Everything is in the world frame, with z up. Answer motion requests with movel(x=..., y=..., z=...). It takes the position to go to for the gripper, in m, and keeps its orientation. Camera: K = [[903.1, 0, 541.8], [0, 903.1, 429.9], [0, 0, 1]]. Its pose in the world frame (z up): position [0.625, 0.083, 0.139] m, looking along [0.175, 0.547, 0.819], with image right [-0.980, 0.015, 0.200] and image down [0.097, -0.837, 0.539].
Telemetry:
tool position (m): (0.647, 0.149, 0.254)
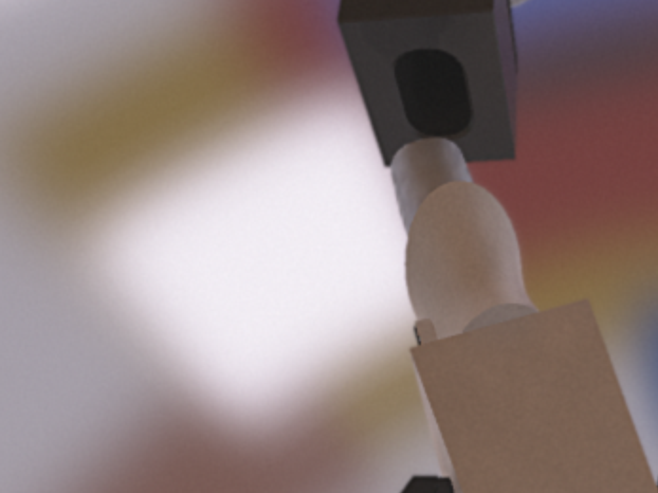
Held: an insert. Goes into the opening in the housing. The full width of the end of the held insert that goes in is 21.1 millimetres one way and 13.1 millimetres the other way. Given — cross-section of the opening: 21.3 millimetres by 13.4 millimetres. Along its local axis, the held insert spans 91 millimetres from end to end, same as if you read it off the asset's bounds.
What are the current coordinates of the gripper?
(0.647, 0.149, 0.254)
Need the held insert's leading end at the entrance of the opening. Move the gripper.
movel(x=0.648, y=0.173, z=0.254)
